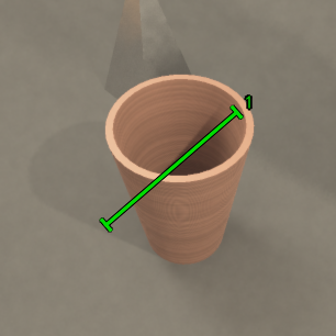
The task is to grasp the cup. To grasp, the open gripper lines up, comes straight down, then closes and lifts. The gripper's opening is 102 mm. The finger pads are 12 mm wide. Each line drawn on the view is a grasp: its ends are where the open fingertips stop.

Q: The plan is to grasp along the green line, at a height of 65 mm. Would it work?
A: Yes.
